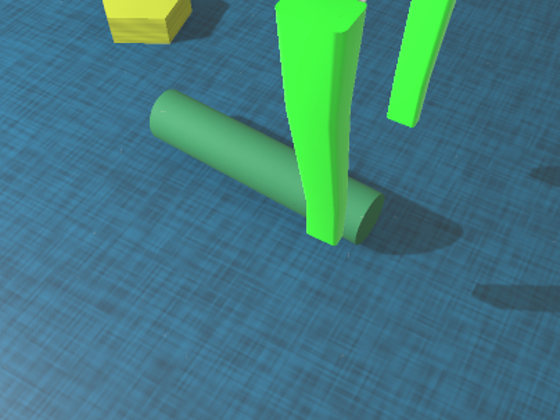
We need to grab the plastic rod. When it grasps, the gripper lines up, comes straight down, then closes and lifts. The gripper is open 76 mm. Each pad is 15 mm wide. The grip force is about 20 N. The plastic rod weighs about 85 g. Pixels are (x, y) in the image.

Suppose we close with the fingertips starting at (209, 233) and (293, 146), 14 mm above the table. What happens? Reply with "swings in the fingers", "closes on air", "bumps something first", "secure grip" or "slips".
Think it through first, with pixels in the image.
Way in: clear.
The fingers overlap it by 15 mm from their tips.
Width at the pads: 29 mm
Once gripped, the pads press on it head-on.
Weight: about 85 g
Center of mass: (262, 164), 6 mm horizontally from the middle of where it's gripped
The pads can hold that.
Answer: secure grip
